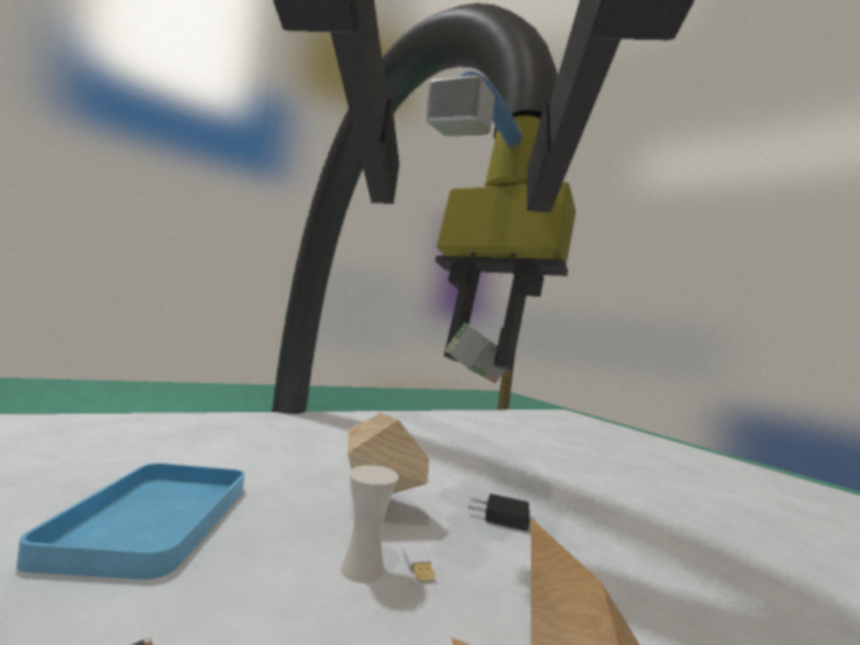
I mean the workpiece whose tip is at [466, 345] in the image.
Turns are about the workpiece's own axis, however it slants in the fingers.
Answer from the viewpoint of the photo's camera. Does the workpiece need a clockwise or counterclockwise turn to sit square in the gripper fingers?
counterclockwise

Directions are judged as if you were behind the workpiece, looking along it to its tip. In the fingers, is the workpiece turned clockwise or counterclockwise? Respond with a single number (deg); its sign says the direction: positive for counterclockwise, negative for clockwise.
26.3

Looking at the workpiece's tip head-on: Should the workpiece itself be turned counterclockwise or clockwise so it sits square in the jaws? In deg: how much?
26.3° counterclockwise

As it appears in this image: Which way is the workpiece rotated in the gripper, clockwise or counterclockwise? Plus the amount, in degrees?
26.3° clockwise
